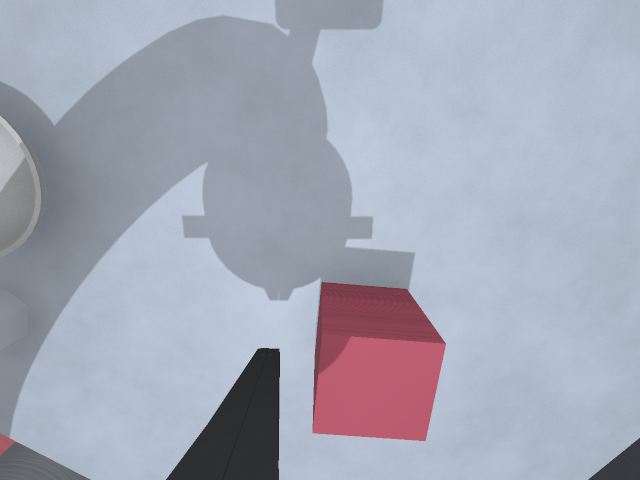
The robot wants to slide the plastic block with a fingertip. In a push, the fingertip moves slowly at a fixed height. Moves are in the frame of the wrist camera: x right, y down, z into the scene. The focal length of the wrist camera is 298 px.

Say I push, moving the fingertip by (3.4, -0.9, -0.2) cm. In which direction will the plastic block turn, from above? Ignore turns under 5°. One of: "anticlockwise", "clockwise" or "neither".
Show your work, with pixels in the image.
The push goes from (269, 352) to (331, 336).
In the image, it goes mostly right.
The center of mass is at (366, 350). Projected to the push's height, it's at (368, 359).
The push's line passes above the center of mass.
Pushing right, above the center of mass, turns it clockwise.
Answer: clockwise

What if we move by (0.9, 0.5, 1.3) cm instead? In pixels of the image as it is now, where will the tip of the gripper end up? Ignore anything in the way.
(288, 352)

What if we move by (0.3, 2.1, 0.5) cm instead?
(276, 384)

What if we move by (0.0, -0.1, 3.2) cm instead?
(277, 332)
